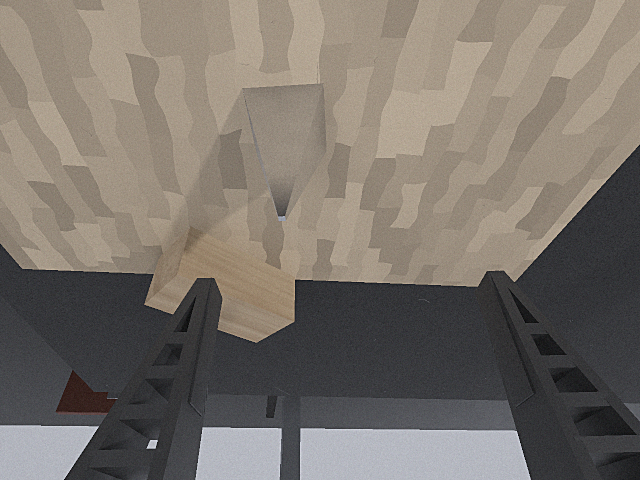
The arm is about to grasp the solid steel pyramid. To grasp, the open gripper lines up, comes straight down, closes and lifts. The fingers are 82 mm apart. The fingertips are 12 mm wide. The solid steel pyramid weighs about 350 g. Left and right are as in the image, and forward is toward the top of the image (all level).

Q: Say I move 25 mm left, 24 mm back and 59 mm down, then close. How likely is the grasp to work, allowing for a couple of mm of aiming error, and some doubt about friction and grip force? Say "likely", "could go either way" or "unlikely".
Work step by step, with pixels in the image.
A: Open fingertips: (194, 209) and (370, 205)
Their height above the table: 58 mm
Way in: clear.
The fingers overlap it by 12 mm from their tips.
Width at the pads: 10 mm
Once gripped, the pads press on it about 15° from head-on.
Weight: about 350 g
Center of mass: (286, 143), 4 mm horizontally from the middle of where it's gripped
The pads can hold that.
Answer: likely
